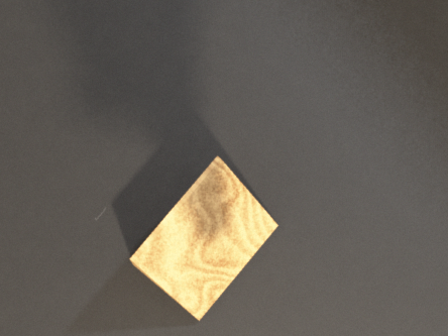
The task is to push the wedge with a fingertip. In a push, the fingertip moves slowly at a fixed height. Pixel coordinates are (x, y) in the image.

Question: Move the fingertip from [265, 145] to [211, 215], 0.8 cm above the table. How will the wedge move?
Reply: It slides along with almost no turn.
